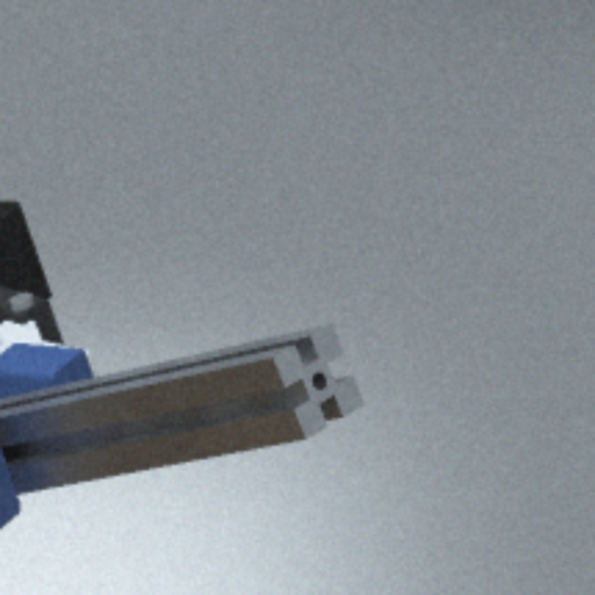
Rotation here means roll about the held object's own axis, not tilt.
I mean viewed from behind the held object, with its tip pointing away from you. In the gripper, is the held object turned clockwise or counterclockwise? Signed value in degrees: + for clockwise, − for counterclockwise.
-8
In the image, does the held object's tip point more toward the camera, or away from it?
Toward
